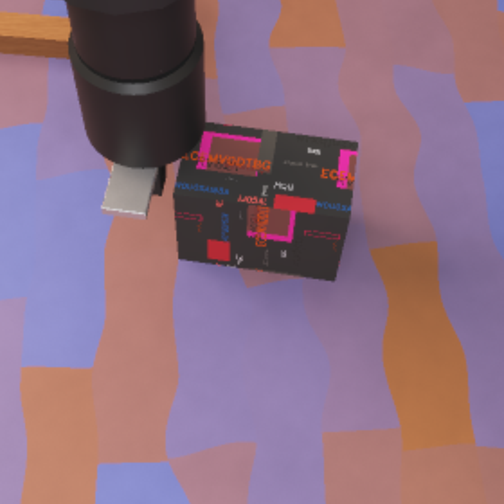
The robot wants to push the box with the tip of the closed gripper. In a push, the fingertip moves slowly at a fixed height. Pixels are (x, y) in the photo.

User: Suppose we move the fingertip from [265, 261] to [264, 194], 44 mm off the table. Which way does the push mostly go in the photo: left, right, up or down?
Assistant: up

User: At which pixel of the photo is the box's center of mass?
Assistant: [264, 203]

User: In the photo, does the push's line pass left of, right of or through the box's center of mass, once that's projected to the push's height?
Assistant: Through it

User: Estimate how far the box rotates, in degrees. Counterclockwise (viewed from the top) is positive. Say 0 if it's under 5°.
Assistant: 0
